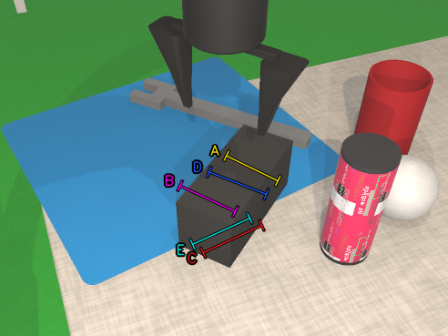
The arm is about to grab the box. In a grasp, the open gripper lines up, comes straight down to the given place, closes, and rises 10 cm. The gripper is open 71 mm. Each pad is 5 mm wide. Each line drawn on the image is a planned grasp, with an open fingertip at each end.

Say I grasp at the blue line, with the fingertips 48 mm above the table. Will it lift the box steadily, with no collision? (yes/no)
yes
